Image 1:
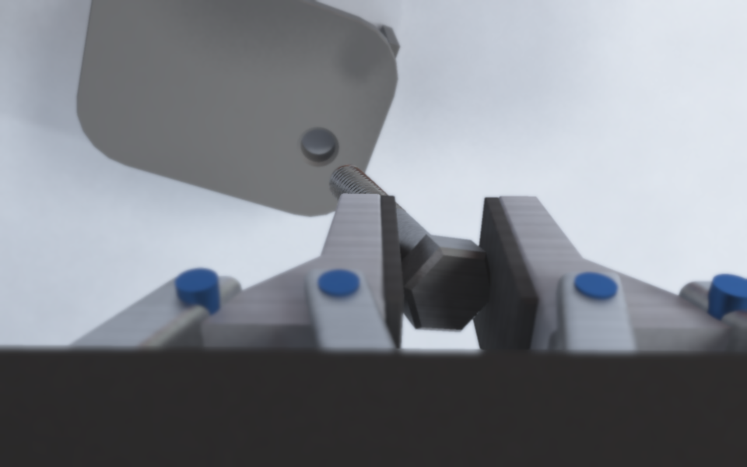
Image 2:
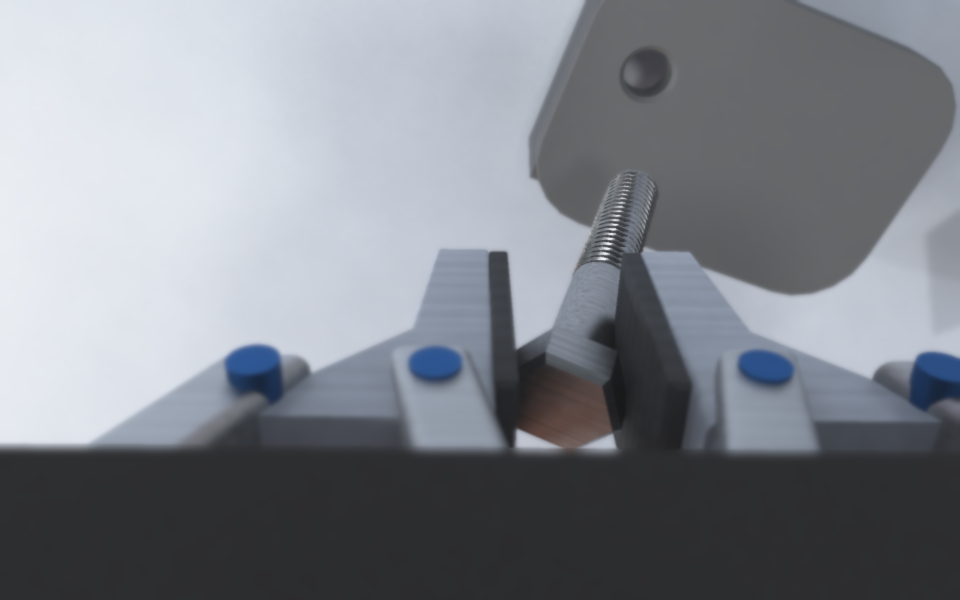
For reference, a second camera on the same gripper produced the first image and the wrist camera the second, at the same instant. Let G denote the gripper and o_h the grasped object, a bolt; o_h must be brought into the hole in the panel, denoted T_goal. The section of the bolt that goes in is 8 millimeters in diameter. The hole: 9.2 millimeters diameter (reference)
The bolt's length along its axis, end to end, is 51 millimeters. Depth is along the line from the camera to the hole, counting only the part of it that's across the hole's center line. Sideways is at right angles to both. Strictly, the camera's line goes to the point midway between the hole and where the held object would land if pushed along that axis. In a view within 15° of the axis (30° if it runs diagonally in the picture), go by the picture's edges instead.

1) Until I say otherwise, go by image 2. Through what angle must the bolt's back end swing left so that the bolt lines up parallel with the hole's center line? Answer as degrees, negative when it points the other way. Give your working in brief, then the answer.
Tip at (633, 191)
50 mm back along its center line: (559, 403)
If it were straight, that would be at (690, 383)
The difference has a component of 130.4 px left
At about 9.4 px/mm, that's 130.4 / 9.4 = 13.9 mm
Its back end leans asin(13.9 / 50) = 16° that way, so its tip points right
Final answer: -16

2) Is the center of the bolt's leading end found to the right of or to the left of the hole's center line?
Left

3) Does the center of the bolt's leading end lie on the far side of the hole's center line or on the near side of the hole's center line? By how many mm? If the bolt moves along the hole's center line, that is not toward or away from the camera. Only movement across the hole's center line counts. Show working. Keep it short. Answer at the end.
Image 2: tip at (633, 191), hole at (648, 75)
Image 1: tip at (346, 182), hole at (317, 147)
Let g be the gap along the axis, d the offset away from image 2's camera, and s the offset to the right in image 2
s ≈ -9.3 mm
In image 2 it looks 14.7 mm out along the axis: 0.3 g + 0.95 d + 0.09 s = 14.7
In image 1 it looks 6.7 mm out along the axis: 0.35 g - 0.81 d + 0.47 s = 6.7
Solving: g = 40.1 mm, d = 3.7 mm
Final answer: Far side, 3.7 mm
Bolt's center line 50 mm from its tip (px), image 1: (450, 291)
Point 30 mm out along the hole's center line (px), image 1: (315, 195)
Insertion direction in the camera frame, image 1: [-0.06, -0.47, 0.88]
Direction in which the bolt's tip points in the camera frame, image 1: [-0.32, -0.37, 0.87]
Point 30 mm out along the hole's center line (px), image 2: (673, 126)
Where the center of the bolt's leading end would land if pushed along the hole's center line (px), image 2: (609, 111)
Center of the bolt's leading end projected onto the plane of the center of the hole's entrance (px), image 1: (343, 120)

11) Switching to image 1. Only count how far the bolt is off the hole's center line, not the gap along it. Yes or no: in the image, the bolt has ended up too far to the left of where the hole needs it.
No

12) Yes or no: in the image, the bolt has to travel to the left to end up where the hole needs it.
Yes
